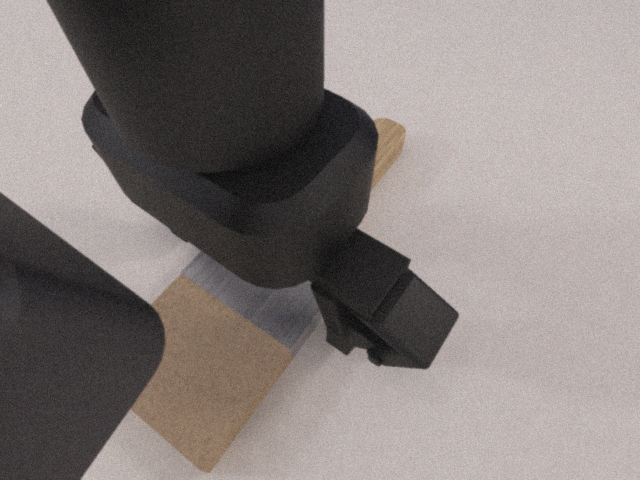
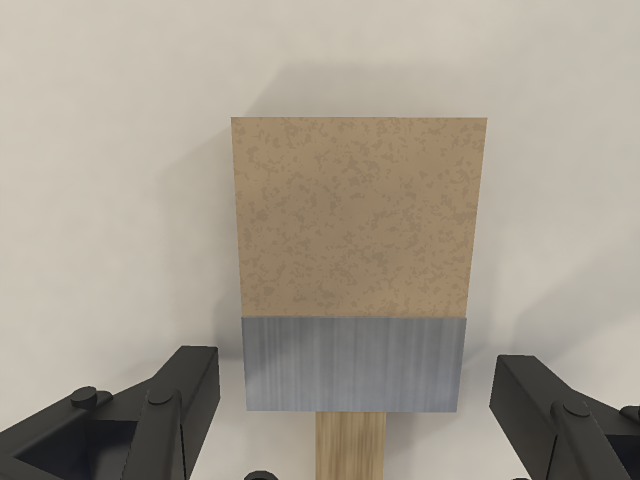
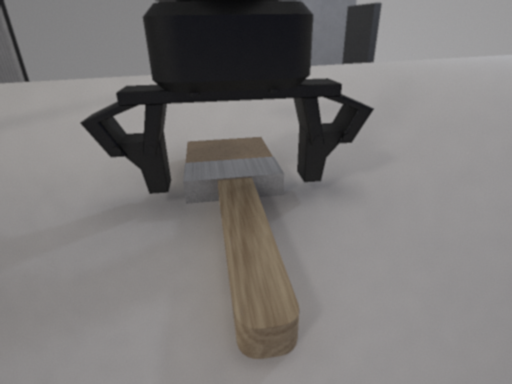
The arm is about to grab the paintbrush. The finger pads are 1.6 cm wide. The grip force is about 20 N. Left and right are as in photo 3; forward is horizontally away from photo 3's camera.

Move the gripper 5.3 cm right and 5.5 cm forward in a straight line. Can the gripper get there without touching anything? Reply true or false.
false
